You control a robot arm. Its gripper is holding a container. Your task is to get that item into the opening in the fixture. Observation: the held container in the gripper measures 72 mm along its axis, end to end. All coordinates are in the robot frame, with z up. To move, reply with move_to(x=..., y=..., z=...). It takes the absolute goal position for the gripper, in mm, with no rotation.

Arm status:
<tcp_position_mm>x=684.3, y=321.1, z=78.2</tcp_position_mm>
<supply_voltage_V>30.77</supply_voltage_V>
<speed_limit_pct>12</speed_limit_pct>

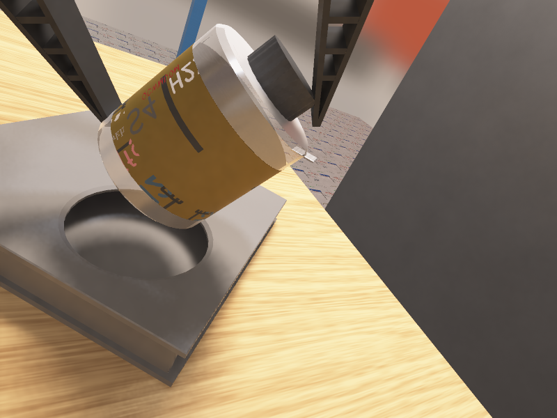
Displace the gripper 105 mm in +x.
move_to(x=789.3, y=321.1, z=78.2)
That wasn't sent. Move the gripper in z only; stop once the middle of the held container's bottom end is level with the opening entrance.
move_to(x=684.3, y=321.1, z=52.6)
